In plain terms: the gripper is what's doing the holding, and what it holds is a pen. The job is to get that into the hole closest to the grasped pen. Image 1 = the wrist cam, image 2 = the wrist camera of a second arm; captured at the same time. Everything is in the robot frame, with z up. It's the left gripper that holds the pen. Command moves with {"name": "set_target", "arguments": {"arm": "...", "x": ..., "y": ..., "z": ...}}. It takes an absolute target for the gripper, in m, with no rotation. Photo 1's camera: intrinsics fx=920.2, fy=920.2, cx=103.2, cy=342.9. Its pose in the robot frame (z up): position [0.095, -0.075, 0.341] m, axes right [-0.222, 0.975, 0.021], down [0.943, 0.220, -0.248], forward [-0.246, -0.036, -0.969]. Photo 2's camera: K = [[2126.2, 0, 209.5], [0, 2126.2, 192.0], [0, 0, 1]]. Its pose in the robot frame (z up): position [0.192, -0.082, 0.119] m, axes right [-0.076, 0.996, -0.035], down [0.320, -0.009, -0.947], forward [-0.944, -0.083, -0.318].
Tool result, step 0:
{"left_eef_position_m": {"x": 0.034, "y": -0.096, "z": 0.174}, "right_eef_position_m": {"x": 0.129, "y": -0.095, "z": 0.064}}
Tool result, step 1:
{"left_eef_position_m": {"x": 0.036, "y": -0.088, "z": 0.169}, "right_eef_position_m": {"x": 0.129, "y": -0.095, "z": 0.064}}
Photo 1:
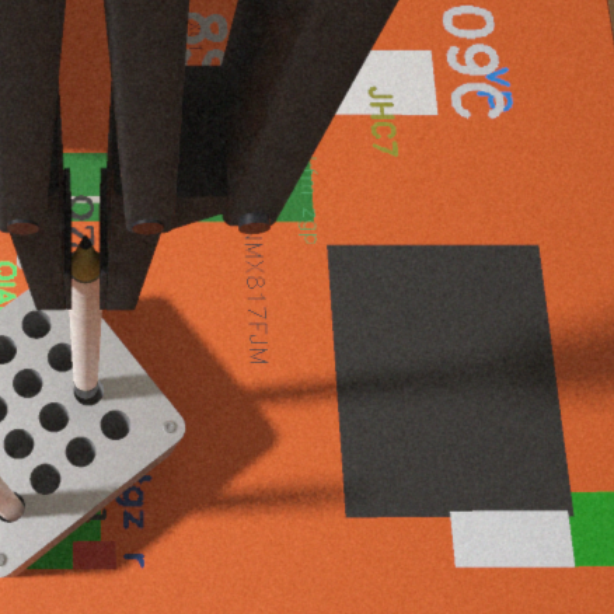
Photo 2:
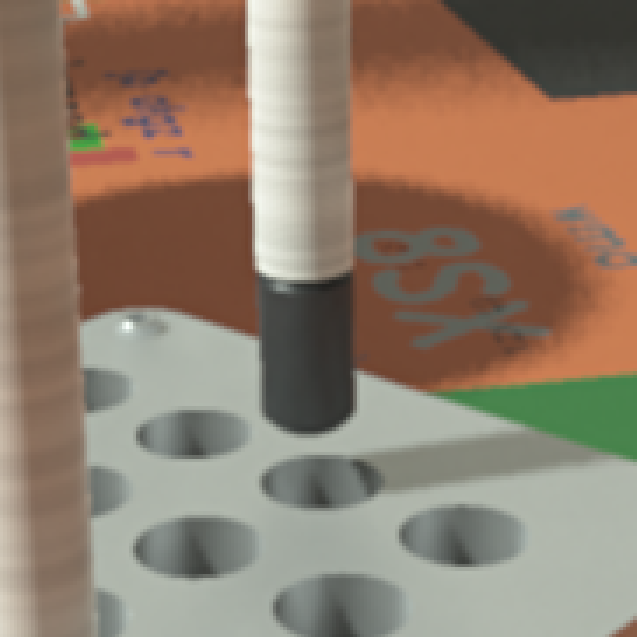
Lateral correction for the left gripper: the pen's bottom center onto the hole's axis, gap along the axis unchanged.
{"name": "set_target", "arguments": {"arm": "left", "x": 0.036, "y": -0.087, "z": 0.169}}
